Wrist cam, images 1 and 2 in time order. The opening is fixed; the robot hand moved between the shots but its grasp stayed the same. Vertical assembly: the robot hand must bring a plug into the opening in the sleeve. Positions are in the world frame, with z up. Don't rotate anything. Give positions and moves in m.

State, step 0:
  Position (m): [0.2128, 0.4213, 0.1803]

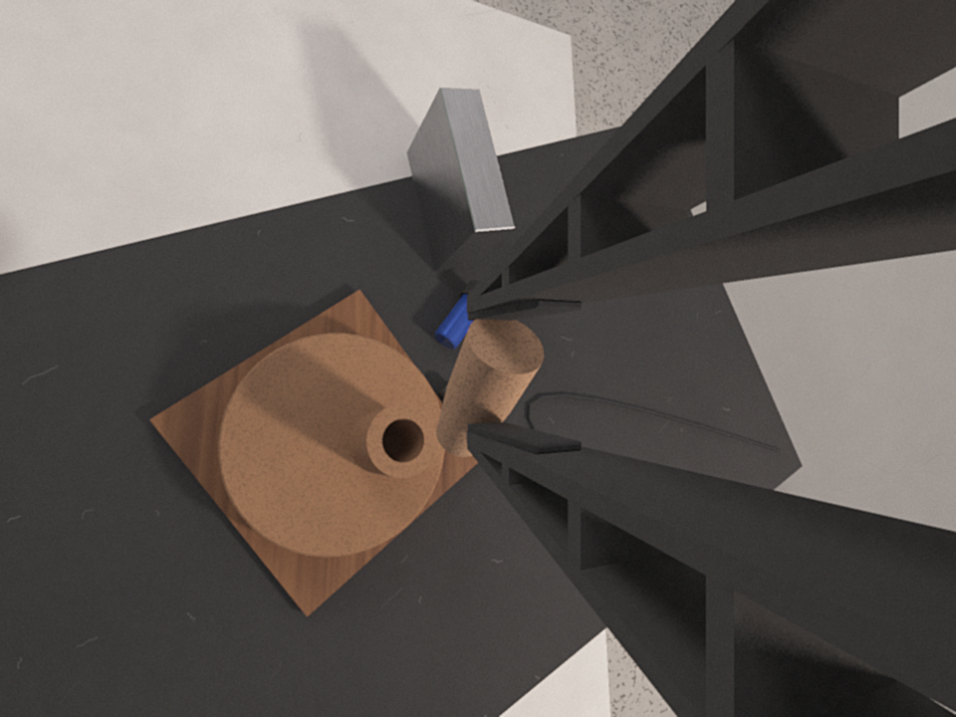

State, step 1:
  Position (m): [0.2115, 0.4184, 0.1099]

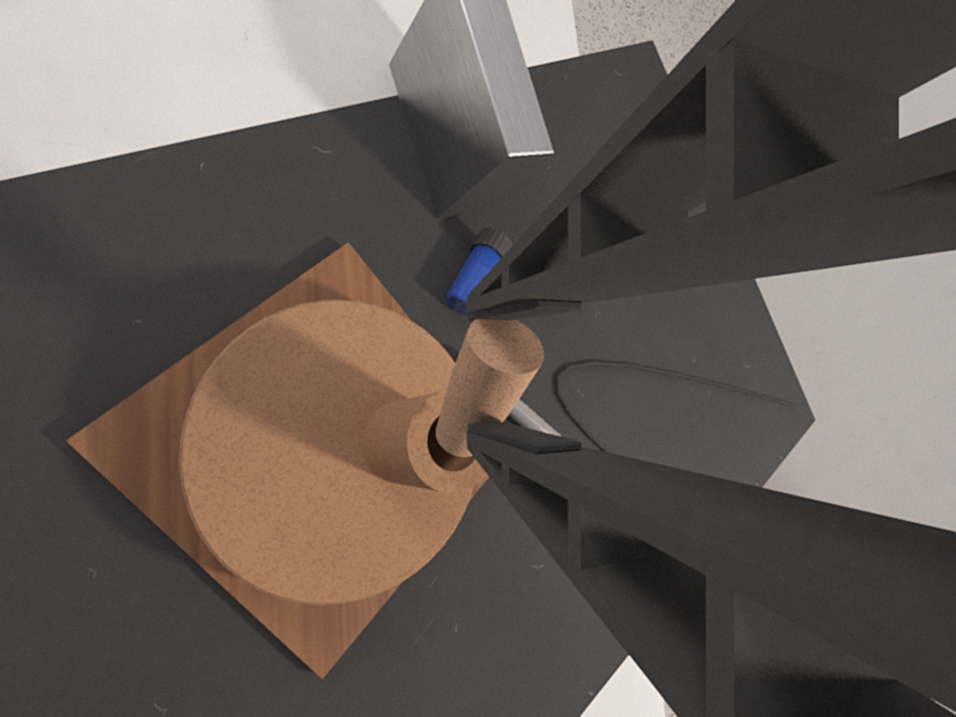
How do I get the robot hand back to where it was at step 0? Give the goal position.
[0.2128, 0.4213, 0.1803]
